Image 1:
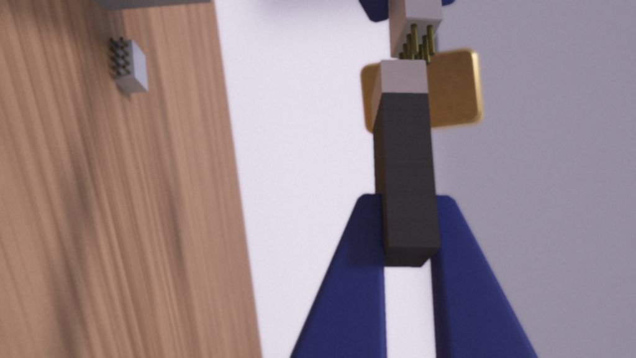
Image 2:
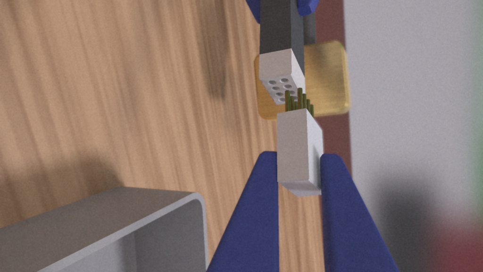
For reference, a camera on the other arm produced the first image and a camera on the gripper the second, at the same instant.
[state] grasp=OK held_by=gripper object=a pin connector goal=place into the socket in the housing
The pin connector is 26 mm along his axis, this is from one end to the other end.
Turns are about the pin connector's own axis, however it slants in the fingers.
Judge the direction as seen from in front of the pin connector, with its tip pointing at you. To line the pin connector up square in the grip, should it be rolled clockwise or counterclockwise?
counterclockwise
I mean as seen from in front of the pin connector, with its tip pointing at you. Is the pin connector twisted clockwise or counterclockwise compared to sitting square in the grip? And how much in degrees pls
28 degrees clockwise
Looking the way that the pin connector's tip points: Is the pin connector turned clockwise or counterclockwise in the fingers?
counterclockwise
